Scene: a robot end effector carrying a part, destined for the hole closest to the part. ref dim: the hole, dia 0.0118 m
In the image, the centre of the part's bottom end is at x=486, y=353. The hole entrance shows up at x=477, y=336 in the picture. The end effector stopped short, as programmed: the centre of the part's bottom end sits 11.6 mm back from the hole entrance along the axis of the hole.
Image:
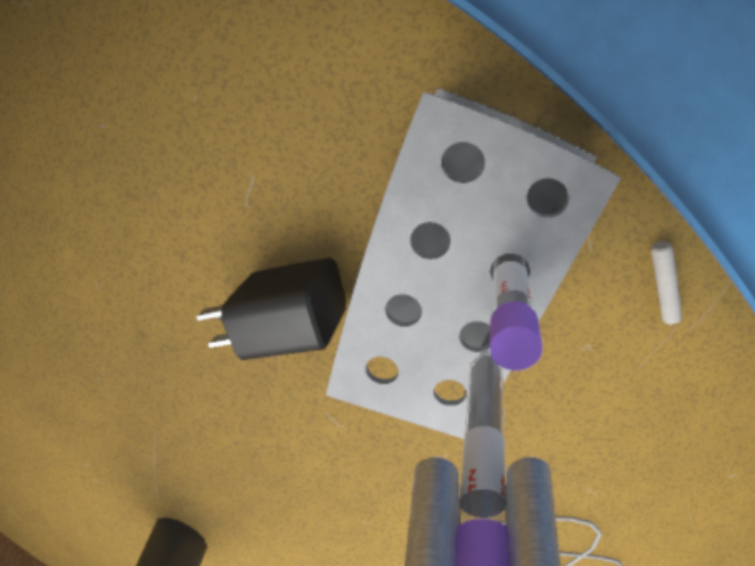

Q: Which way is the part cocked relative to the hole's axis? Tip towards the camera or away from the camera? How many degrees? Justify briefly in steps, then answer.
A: Tip at x=486, y=353
50 mm back along its center line: x=483, y=479
If it were straight, that would be at x=483, y=479
The difference has a component of 0.0 px towards the camera
At about 3.01 px/mm, that's 0.0 / 3.01 = 0.0 mm
Its rear end leans asin(0.0 / 50) = 0° that way
Answer: 0°
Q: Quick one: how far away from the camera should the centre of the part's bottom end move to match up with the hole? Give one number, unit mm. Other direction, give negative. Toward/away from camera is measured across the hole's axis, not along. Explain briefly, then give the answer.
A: Tip at x=486, y=353, hole at x=477, y=336
Gap along the axis ≈ 11.6 mm
Pushed straight in, it lands at x=486, y=333
Its miss has a component of 3.9 px towards the camera
Scale that way ≈ 2.66 px/mm
Offset = 3.9 / 2.66 = 1.5 mm
Answer: 1.5
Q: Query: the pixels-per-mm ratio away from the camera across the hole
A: 2.6
